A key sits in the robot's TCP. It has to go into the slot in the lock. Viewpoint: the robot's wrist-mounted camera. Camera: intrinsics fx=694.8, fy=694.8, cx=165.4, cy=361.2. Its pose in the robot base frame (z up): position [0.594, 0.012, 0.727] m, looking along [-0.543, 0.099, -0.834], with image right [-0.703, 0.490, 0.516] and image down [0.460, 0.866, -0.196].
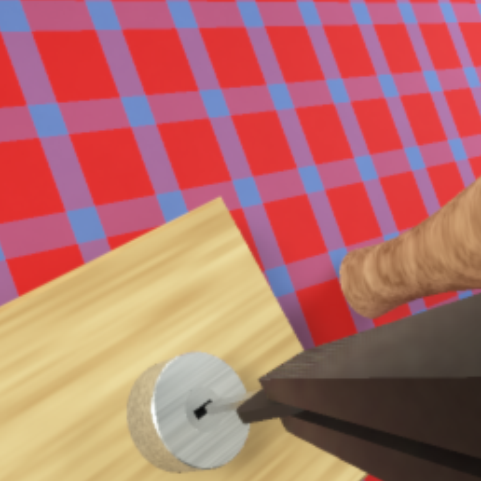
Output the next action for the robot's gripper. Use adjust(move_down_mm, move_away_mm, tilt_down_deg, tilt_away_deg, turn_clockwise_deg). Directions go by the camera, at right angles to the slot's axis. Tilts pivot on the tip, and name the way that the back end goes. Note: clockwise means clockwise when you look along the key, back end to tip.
adjust(0.1, -0.2, 0, 0, 0)
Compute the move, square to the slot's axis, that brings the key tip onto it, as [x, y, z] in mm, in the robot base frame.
[0.3, 0.0, 0.0]
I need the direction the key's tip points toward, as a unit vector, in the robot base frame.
[0.00, -0.01, -1.00]
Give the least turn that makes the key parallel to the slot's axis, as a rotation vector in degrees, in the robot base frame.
[0, 0, 0]
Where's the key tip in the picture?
[208, 407]
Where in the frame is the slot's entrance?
[204, 409]
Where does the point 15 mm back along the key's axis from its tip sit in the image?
[244, 399]
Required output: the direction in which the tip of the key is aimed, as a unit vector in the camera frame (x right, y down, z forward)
[-0.52, 0.19, 0.83]
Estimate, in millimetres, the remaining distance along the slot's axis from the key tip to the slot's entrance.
1.8 mm
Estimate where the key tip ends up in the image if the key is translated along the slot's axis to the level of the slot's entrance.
[204, 408]
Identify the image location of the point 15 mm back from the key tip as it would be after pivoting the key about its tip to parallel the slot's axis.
[243, 399]
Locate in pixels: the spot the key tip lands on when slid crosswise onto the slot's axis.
[208, 408]
